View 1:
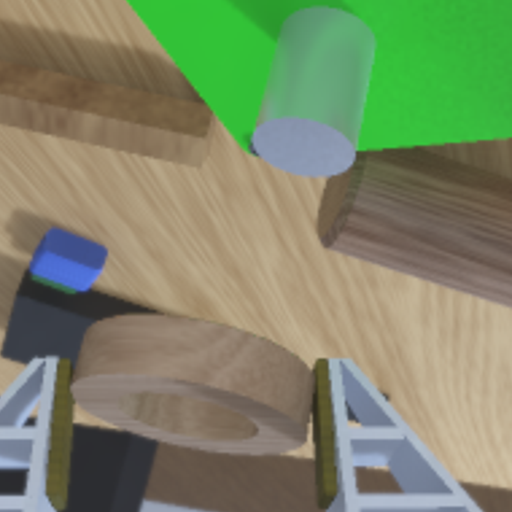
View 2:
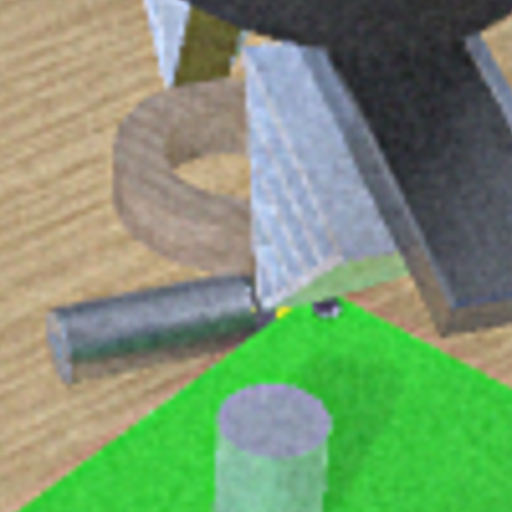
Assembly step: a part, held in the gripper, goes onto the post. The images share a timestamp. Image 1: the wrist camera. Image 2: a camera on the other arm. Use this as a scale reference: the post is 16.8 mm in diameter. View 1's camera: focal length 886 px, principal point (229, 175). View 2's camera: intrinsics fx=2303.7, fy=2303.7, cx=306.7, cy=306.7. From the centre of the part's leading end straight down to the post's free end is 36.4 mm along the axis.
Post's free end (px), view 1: (303, 148)
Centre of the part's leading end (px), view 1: (199, 361)
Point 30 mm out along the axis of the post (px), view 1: (264, 320)
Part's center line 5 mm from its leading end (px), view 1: (192, 394)
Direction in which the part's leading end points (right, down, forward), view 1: [0.18, -0.84, 0.50]
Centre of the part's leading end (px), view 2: (232, 198)
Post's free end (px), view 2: (274, 420)
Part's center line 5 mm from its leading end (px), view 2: (235, 170)
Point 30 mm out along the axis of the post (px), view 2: (285, 260)
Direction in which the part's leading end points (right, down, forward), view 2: [-0.08, 0.75, 0.65]
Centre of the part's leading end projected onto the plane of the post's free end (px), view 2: (222, 393)
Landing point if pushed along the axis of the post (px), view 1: (252, 155)

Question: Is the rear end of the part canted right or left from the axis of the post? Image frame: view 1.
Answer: Right

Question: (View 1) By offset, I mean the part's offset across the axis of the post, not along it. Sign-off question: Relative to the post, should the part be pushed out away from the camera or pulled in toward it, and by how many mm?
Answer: In toward the camera, 5.6 mm

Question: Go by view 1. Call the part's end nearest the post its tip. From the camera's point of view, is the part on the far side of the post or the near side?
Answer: The far side

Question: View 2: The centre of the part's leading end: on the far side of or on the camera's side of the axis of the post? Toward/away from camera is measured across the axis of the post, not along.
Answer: Far side

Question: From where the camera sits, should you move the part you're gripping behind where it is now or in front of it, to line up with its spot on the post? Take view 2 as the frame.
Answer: In front

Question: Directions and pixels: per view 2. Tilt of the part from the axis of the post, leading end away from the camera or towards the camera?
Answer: Away

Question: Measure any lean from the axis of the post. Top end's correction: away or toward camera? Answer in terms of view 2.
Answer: away

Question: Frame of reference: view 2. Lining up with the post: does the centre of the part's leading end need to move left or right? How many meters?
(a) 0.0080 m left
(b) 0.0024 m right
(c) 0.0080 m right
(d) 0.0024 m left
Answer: c

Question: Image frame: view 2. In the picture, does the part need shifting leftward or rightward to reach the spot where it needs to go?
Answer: It needs shifting rightward.
